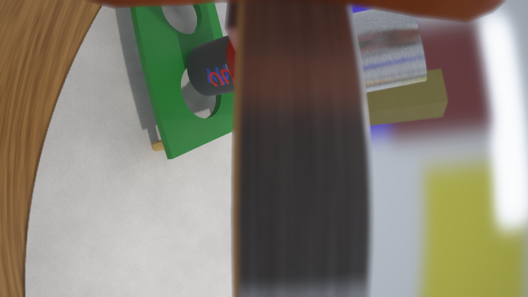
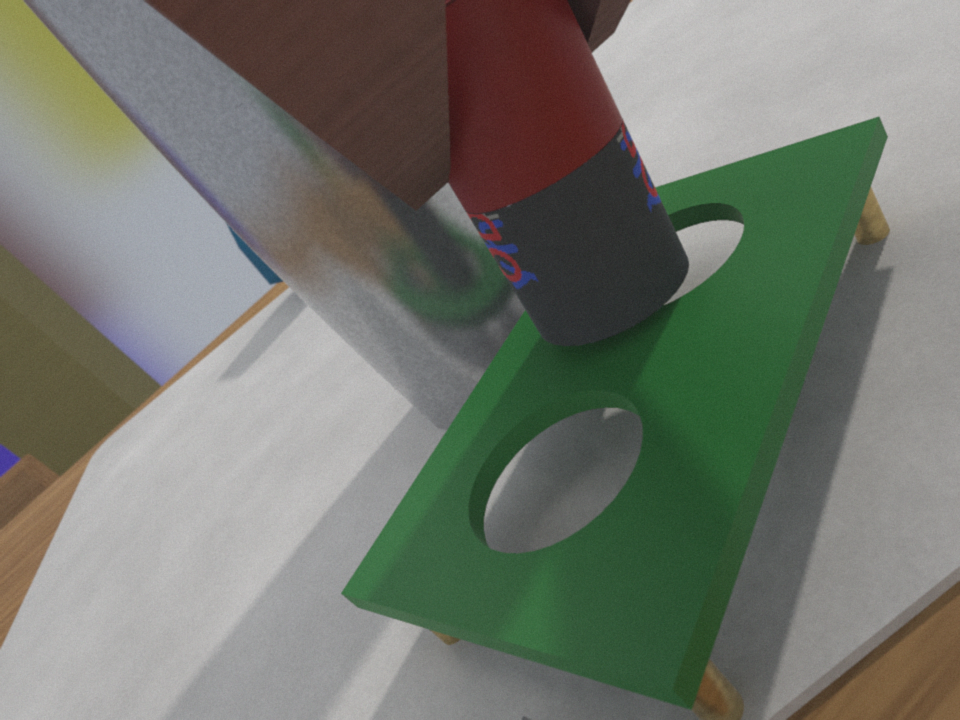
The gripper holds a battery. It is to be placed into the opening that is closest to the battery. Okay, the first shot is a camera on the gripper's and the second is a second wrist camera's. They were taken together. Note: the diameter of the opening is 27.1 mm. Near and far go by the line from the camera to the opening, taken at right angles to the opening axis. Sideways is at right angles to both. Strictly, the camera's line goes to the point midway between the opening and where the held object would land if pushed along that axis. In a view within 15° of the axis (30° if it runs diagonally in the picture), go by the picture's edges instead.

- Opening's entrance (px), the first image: (202, 90)
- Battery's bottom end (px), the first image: (206, 70)
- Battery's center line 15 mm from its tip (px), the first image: (229, 64)
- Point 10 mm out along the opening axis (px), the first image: (217, 85)
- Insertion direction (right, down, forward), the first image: [-0.84, 0.09, 0.53]
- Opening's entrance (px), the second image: (662, 257)
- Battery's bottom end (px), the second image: (611, 295)
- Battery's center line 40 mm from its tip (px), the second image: (487, 64)
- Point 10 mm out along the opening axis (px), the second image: (632, 209)
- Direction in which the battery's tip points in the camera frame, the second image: [0.50, 0.76, 0.42]
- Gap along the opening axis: 1 mm
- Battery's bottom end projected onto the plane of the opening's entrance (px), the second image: (615, 301)
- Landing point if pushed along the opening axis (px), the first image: (204, 71)
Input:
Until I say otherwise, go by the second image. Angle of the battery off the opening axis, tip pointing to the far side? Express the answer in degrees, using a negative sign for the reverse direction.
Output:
-1.9
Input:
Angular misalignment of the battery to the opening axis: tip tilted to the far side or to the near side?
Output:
Near side
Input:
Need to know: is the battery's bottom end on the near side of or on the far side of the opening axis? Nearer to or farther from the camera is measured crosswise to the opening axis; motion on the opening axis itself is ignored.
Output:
Near side
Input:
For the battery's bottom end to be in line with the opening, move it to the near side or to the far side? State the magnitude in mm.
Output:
Far side, 4 mm
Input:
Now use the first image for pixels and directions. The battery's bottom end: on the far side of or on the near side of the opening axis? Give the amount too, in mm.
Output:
Far side, 6 mm
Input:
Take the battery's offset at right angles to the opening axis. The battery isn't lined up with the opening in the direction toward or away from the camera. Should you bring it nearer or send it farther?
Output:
Nearer
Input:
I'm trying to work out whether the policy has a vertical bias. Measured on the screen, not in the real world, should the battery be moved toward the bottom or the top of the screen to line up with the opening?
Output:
Bottom
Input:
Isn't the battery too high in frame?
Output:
Yes
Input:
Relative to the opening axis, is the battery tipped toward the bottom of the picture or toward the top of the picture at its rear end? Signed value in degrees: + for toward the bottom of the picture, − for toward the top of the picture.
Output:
4.7
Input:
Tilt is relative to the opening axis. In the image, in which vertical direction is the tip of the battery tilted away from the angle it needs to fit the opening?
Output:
Up
